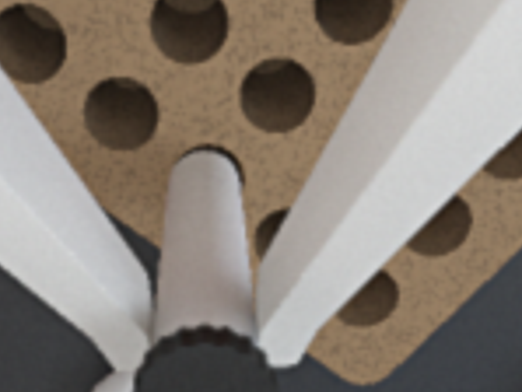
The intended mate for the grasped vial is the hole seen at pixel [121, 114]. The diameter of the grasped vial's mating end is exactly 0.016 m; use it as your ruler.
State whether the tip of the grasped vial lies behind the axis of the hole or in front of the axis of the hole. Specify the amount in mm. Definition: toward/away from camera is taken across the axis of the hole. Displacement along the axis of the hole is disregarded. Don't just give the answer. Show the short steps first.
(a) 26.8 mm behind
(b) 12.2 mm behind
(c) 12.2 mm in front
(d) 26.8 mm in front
Tip at (203, 185), hole at (121, 114)
Gap along the axis ≈ 7.0 mm
Pushed straight in, it lands at (203, 174)
Its miss has a component of 51.6 px away from the viewer
Scale that way ≈ 4.24 px/mm
Offset = 51.6 / 4.24 = 12.2 mm
So: b

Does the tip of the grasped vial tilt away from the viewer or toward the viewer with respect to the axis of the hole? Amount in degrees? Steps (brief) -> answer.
If it were straight, the grasped vial would be seen about 21° from end-on
It's seen about 15° from end-on
Its back end leans 21 - 15 = 6° toward the viewer, so its tip points away from the viewer
So: away, 6°
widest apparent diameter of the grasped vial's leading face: 63 px
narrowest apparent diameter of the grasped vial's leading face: 62 px
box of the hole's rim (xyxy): [83, 76, 159, 151]
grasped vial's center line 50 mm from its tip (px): (204, 259)
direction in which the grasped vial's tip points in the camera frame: [0.00, -0.45, 0.89]
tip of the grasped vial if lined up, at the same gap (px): (119, 124)
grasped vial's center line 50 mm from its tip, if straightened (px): (205, 285)
